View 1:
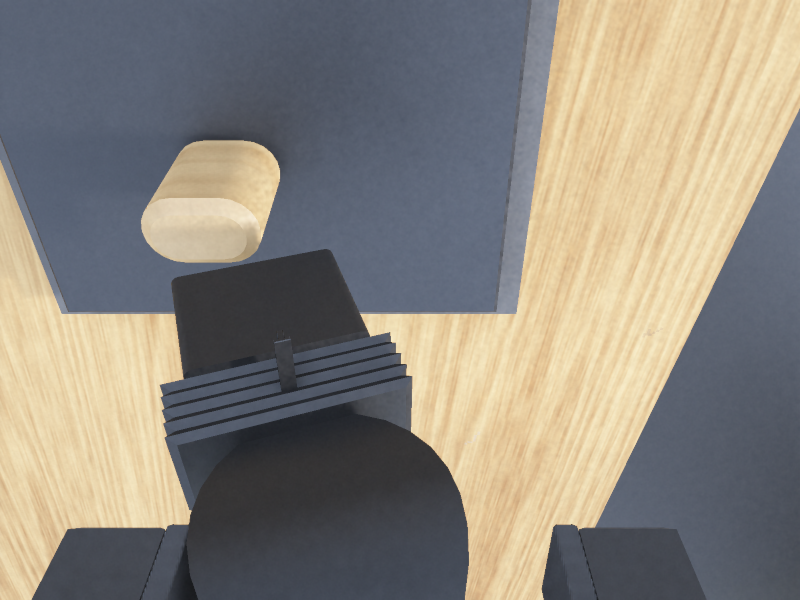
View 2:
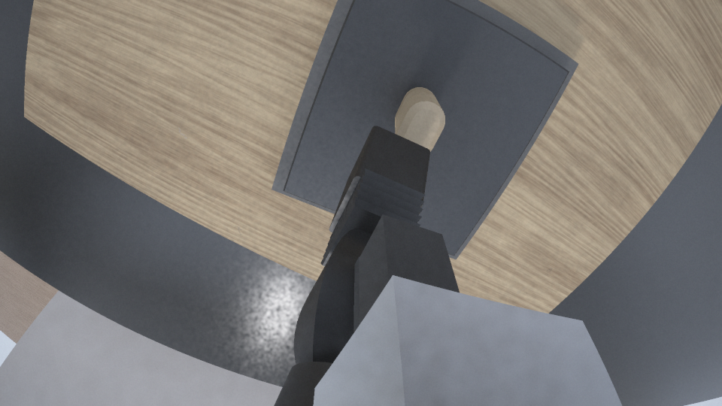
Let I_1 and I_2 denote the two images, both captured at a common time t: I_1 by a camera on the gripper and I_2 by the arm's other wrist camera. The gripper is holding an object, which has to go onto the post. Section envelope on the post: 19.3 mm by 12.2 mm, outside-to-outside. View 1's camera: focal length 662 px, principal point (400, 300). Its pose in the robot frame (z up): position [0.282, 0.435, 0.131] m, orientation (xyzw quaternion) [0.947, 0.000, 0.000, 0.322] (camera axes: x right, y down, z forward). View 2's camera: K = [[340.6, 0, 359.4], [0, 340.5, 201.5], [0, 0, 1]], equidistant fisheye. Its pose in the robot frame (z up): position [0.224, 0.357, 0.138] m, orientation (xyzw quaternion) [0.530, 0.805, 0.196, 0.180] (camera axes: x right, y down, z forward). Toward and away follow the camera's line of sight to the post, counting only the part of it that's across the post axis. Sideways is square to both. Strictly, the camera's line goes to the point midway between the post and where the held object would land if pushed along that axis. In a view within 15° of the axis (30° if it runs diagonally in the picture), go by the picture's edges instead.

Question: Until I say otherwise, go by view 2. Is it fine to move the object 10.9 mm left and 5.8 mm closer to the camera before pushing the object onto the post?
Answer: No. That move goes the wrong way. Tilt the object's rear end 11 deg right and 16 deg closer to the camera, pivoting on its leading end. Move the object 10.9 mm right and 5.8 mm closer to the camera. Then slide it straight on.
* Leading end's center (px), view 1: (260, 304)
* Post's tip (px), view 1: (198, 237)
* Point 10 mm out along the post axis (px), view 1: (182, 274)
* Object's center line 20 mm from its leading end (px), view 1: (286, 396)
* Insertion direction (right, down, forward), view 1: [0.00, -0.61, 0.79]
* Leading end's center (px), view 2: (386, 166)
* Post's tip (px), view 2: (420, 132)
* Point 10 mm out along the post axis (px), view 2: (423, 144)
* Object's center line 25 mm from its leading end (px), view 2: (367, 235)
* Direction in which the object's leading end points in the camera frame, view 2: [0.23, -0.72, 0.65]
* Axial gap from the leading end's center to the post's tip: 9.1 mm
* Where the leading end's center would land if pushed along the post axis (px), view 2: (386, 154)
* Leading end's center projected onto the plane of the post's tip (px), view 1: (269, 271)
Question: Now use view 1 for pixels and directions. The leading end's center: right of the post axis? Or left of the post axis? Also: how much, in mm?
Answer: 12.3 mm right
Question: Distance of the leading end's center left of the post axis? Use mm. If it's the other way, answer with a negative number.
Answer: -12.3
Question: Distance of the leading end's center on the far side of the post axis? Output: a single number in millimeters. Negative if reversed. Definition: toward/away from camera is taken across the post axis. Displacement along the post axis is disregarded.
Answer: 1.6
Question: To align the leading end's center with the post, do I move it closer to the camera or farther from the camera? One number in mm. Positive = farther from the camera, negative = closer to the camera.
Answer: -1.6
